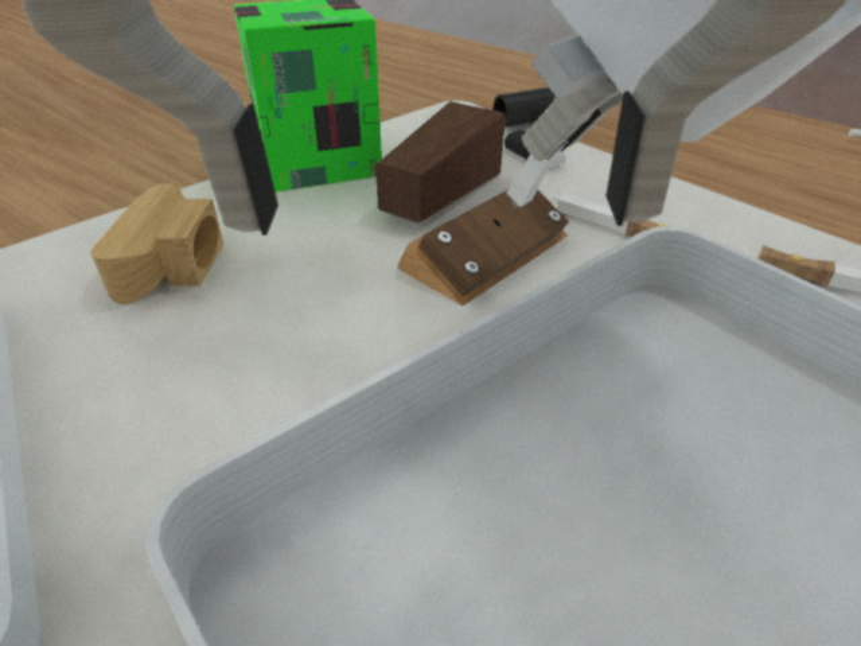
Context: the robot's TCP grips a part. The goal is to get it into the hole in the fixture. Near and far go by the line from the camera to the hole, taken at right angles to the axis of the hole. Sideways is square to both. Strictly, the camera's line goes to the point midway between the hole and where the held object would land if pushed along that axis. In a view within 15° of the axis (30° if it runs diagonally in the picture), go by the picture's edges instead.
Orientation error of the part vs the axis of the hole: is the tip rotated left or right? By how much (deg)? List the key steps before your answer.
Tip at [514, 205]
20 mm back along its center line: [537, 165]
If it were straight, that would be at [540, 166]
The difference has a component of 2.7 px left
At about 3.0 px/mm, that's 2.7 / 3.0 = 0.9 mm
Its tail end leans asin(0.9 / 20) = 3° that way, so its tip points right
So: right, 3°
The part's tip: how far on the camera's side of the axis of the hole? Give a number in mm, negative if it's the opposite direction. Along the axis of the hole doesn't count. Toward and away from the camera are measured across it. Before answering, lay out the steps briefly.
Tip at [514, 205], hole at [497, 223]
Gap along the axis ≈ 23.4 mm
Pushed straight in, it lands at [487, 243]
Its miss has a component of 22.5 px toward the camera
Scale that way ≈ 1.75 px/mm
Offset = 22.5 / 1.75 = 12.9 mm
So: 12.9
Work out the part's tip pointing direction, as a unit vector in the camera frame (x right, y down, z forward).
[-0.28, 0.50, 0.82]
